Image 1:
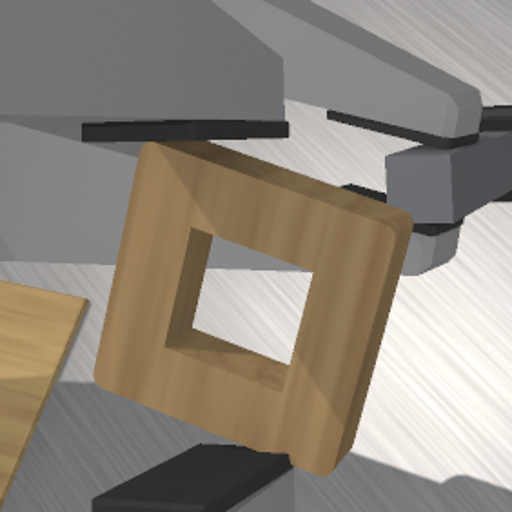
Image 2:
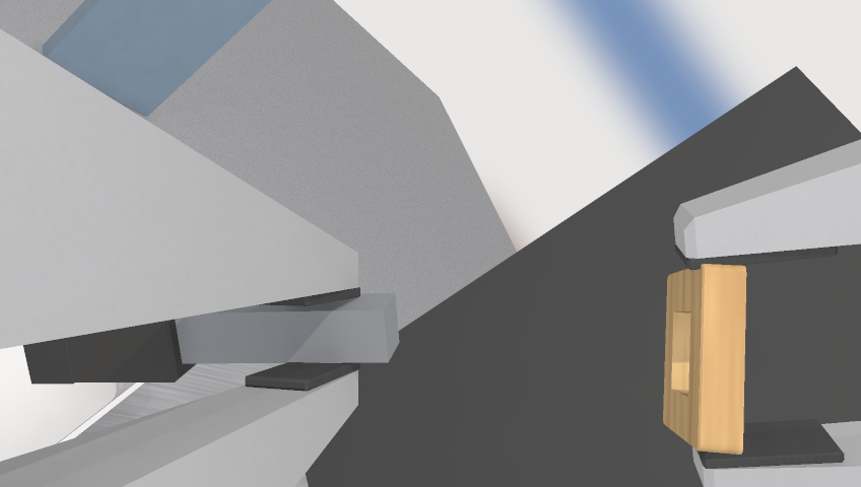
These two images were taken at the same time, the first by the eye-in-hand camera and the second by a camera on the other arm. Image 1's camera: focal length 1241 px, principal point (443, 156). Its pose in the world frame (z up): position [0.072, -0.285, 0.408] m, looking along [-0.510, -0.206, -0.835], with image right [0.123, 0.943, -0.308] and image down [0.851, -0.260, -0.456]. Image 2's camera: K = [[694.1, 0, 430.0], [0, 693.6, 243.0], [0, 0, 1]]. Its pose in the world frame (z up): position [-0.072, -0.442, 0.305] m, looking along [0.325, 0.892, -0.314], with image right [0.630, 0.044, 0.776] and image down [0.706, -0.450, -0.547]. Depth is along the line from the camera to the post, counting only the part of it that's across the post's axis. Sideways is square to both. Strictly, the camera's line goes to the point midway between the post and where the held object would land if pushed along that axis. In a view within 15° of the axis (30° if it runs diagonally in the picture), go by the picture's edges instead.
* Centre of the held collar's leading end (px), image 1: (262, 292)
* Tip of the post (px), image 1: (418, 189)
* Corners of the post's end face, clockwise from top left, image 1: (384, 155), (450, 154), (453, 223), (388, 223)
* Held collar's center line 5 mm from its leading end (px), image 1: (243, 305)
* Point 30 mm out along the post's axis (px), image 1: (350, 219)
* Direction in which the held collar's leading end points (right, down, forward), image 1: [0.27, -0.19, 0.94]
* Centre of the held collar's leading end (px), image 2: (680, 352)
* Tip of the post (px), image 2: (391, 326)
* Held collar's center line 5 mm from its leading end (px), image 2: (709, 354)
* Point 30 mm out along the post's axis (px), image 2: (548, 324)
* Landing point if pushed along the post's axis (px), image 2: (391, 353)
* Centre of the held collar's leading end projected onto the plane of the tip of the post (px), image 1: (407, 220)

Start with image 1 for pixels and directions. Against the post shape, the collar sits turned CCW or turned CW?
CW

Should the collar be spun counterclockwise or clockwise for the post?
Counterclockwise

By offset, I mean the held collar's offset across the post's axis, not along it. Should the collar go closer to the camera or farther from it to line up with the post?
Closer

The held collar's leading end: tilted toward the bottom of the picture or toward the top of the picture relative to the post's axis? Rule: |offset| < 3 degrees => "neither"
Up

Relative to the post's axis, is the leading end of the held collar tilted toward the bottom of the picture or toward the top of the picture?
Up

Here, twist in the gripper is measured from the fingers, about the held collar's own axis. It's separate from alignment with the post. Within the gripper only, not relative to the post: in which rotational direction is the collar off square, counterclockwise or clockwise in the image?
Clockwise

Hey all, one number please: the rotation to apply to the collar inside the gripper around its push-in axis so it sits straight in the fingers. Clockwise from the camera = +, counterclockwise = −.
-19.8°
